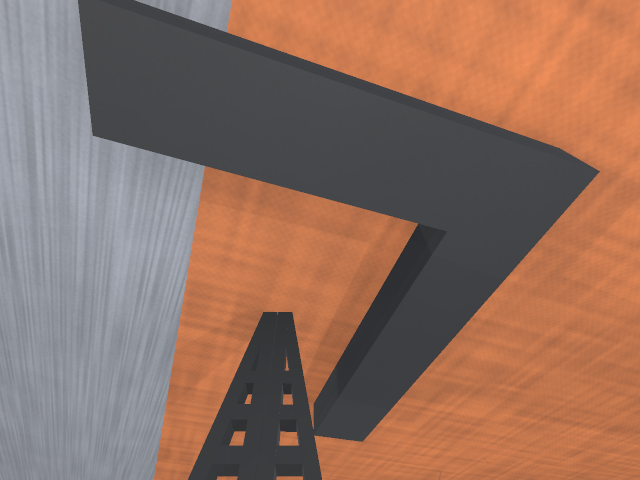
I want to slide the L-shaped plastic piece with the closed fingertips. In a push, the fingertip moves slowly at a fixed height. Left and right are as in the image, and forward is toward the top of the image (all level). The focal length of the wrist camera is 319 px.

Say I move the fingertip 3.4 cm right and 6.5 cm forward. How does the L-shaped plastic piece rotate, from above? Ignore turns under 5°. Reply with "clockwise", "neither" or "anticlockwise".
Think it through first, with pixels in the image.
The push goes from (278, 316) to (439, 75).
In the image, it goes mostly up.
The center of mass is at (375, 277).
The push's line passes left of the center of mass.
Pushing up, left of the center of mass, turns it clockwise.
Answer: clockwise
